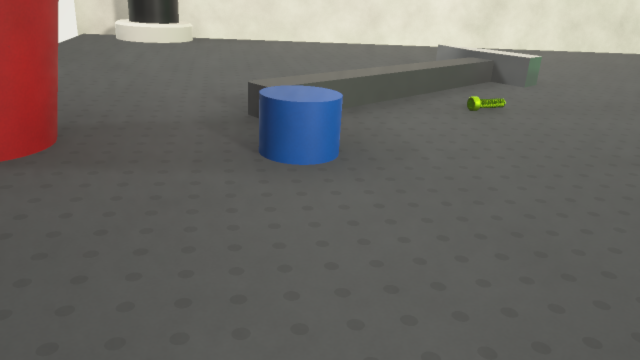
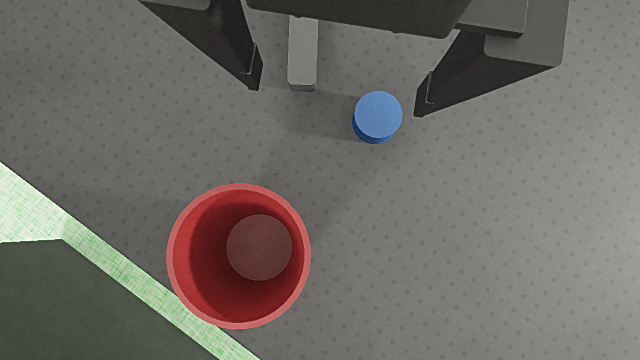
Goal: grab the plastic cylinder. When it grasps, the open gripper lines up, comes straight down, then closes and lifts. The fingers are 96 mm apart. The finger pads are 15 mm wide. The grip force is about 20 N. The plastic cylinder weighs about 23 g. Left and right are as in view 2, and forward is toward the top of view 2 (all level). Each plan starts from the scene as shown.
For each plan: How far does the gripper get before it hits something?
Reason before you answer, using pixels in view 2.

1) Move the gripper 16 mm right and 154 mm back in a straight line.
Path of the gripper's tip: (337, 89) to (366, 346)
Height above the table: 83 mm to 83 mm
After 61 mm, a finger hits the cup at (240, 183).
Answer: About 61 mm

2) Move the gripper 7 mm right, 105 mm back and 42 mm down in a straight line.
Path of the gripper's tip: (337, 89) to (345, 257)
Height above the table: 83 mm to 42 mm
After 64 mm, a finger hits the cup at (245, 183).
Answer: About 64 mm
